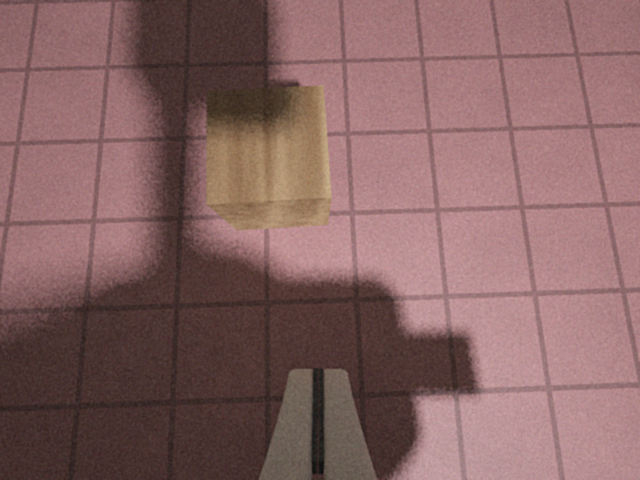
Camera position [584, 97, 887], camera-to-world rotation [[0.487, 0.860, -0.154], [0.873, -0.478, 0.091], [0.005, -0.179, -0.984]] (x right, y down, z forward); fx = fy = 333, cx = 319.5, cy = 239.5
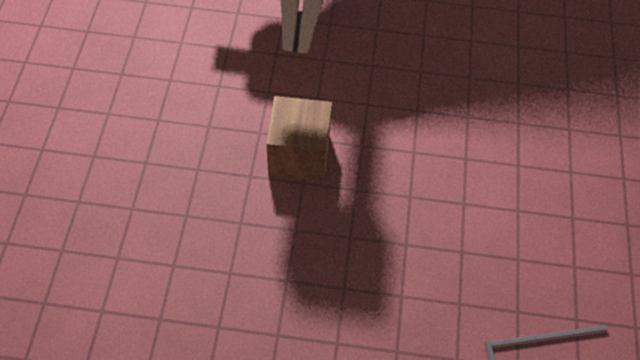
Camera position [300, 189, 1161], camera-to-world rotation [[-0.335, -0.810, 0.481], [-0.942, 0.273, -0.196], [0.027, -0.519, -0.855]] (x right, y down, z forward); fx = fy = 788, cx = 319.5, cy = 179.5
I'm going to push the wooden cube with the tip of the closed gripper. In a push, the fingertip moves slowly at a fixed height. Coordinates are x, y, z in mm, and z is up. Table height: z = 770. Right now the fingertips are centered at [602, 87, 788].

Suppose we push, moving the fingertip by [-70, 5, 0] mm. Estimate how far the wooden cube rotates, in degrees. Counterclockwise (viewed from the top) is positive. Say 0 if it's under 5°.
-38
